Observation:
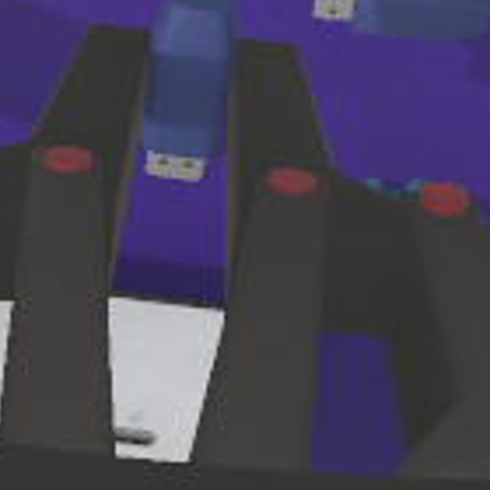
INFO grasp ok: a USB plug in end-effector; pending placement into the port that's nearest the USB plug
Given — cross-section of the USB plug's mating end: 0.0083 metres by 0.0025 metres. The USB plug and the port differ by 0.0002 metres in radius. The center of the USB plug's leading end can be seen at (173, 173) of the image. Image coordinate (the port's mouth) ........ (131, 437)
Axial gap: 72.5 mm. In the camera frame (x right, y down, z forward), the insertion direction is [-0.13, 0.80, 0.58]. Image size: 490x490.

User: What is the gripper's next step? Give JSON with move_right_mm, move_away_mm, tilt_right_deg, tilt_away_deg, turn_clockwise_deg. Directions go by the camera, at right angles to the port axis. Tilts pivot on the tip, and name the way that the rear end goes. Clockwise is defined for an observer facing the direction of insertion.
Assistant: {"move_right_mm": 0.1, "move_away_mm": 0.2, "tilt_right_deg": 0, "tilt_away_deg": 0, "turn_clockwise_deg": 0}

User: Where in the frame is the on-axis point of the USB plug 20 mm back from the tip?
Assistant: (190, 68)

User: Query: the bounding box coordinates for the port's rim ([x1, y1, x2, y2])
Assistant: [108, 428, 153, 445]

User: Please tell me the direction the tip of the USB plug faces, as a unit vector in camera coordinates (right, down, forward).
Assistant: [-0.13, 0.80, 0.58]

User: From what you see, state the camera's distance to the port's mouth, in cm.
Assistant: 22.8 cm

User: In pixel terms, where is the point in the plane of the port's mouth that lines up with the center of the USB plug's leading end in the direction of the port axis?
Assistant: (130, 437)
